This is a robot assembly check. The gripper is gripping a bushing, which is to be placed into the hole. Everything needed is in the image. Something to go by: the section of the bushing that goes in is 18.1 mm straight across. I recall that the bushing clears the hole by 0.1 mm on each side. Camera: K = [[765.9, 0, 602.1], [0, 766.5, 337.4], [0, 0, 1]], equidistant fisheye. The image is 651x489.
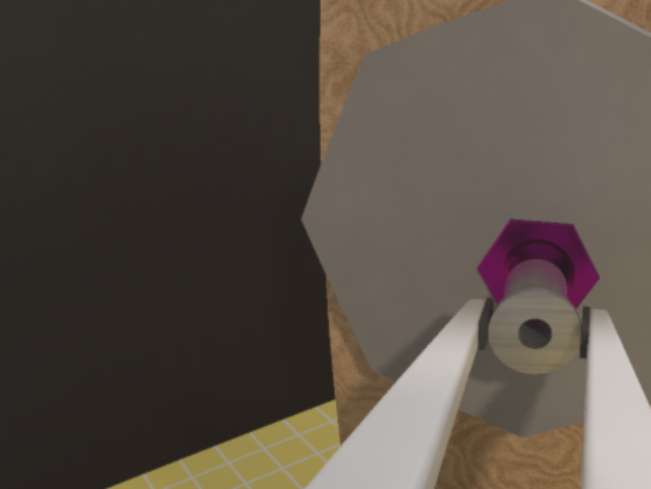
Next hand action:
Swing the bushing's rear end 5° to the left, pivoting on its tip. Move the bushing 1.1 mm toward the viewer. Then guide it straight in.
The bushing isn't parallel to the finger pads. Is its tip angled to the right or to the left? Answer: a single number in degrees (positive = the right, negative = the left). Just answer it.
-4
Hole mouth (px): (537, 273)
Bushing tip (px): (535, 287)
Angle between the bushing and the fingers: 5°
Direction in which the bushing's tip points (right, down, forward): [-0.07, -0.48, 0.88]
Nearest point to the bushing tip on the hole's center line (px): (535, 284)
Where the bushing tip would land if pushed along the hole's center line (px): (538, 277)
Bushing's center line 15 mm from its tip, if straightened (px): (531, 309)
